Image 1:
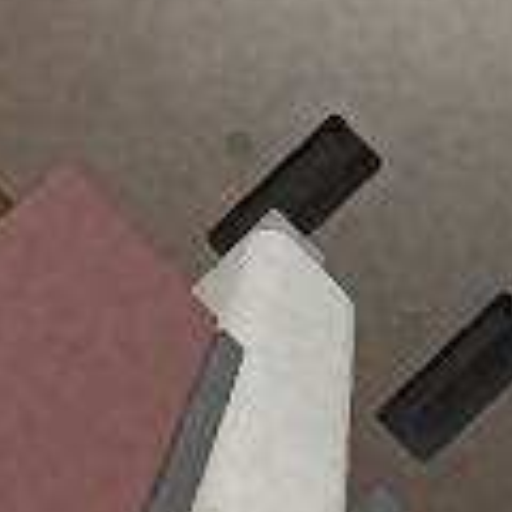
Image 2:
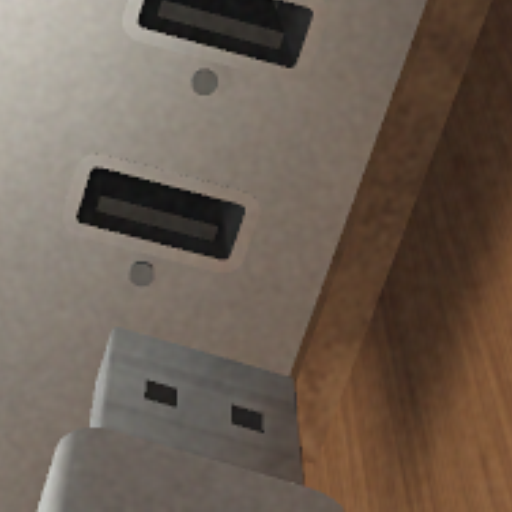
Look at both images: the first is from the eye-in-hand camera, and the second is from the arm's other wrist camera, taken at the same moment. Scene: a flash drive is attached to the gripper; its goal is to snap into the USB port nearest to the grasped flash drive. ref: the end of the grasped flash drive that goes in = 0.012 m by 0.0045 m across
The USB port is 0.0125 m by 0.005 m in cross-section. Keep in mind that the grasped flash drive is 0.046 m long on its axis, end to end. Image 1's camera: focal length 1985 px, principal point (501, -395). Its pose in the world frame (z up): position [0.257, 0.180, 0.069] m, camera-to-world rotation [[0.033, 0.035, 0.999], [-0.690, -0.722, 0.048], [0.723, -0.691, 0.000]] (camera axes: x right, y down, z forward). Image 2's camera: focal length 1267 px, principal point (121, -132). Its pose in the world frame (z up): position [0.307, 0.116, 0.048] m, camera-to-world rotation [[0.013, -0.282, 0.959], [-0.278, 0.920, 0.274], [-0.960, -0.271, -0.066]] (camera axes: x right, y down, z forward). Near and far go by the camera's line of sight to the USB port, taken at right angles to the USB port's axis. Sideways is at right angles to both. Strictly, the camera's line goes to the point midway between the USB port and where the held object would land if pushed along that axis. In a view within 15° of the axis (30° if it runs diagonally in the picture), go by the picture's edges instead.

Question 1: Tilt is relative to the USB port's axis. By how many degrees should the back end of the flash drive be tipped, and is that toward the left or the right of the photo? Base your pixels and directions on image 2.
4°, toward the right.
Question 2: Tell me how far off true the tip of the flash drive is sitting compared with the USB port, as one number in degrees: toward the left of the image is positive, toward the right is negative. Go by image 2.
-4°
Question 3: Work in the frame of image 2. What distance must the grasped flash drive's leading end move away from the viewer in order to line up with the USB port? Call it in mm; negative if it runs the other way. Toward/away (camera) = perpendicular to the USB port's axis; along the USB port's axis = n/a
-1
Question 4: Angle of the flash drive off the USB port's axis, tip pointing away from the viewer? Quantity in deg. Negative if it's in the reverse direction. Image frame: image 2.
2
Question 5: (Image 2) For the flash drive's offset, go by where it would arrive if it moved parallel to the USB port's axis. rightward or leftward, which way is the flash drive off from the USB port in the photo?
rightward
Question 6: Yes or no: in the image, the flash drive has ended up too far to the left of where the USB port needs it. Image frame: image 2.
No
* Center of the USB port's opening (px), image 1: (294, 199)
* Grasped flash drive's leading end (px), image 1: (227, 306)
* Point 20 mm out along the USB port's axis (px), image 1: (258, 302)
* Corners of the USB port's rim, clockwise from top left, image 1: (202, 236), (335, 110), (385, 163), (253, 289)
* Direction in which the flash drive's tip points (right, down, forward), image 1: [-0.06, 0.05, 1.00]
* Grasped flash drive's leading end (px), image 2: (194, 379)
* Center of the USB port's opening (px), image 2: (160, 213)
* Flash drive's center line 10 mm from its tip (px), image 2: (192, 488)
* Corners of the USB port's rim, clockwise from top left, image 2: (92, 164), (247, 205), (228, 261), (74, 221)
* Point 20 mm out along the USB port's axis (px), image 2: (170, 375)
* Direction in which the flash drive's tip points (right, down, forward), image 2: [0.07, -0.21, 0.97]
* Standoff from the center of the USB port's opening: 19 mm
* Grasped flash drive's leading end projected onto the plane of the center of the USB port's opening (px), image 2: (181, 229)
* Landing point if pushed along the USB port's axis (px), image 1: (265, 210)
